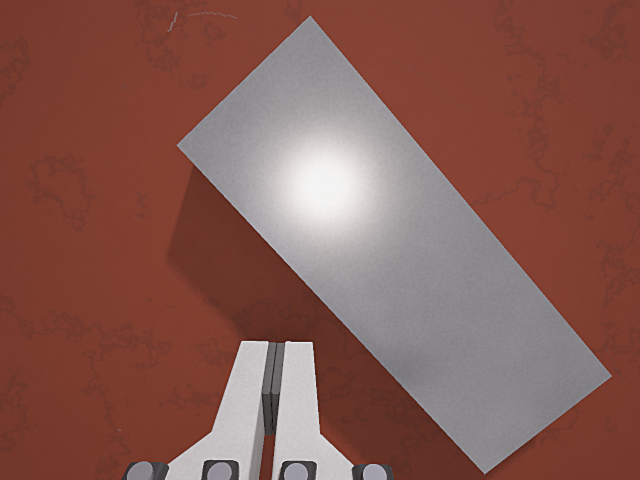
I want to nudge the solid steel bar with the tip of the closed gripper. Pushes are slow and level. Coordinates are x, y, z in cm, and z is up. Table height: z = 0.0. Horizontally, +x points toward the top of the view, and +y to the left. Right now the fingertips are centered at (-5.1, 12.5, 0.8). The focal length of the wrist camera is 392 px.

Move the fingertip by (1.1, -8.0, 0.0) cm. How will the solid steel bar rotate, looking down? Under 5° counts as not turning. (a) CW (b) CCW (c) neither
b
